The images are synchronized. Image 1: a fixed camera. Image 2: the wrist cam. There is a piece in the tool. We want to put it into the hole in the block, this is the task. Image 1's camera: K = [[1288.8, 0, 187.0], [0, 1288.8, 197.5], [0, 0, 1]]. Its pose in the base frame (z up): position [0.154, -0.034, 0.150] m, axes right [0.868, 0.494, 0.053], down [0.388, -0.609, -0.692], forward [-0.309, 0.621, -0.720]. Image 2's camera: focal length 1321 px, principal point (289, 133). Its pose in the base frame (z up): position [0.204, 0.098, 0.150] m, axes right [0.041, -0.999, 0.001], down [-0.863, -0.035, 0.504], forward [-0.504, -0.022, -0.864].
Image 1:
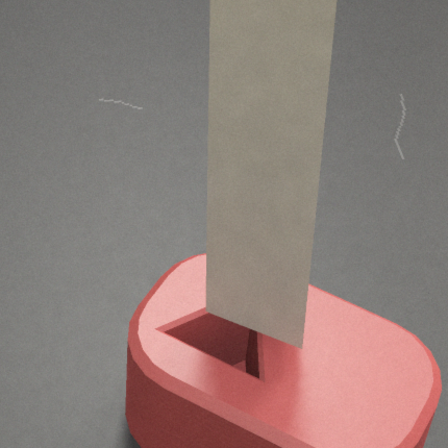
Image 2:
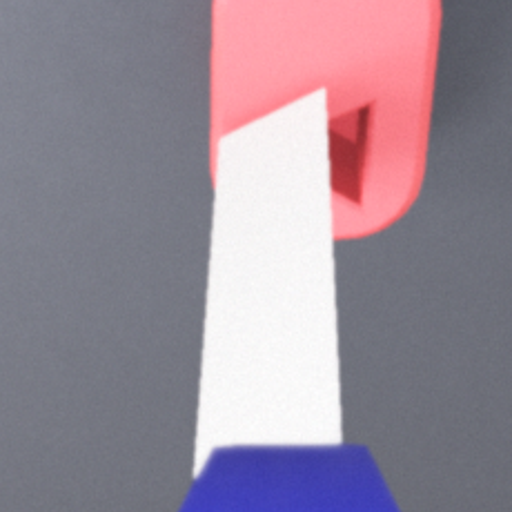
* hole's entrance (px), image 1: (226, 330)
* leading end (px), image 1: (266, 308)
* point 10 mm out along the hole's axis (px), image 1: (230, 292)
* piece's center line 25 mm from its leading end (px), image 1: (273, 202)
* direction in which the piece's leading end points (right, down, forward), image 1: [0.00, 0.71, 0.70]
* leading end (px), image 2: (289, 139)
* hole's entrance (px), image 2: (331, 157)
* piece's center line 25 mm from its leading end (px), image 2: (289, 246)
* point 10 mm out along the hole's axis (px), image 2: (333, 194)
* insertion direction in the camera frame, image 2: [0.00, -0.50, 0.86]
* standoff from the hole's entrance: 1.6 mm
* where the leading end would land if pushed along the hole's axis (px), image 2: (289, 133)
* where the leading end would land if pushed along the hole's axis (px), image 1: (265, 315)
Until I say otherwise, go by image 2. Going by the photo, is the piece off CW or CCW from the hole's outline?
It's off 2° CCW.
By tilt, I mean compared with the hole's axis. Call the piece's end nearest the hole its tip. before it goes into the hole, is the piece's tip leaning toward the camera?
yes
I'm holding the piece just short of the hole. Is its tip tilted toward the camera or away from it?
Toward the camera.
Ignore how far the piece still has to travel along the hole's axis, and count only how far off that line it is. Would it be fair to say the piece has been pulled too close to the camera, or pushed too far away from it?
pulled
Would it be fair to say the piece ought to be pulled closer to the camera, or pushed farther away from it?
pushed
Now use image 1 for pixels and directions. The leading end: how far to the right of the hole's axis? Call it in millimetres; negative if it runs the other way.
6.0
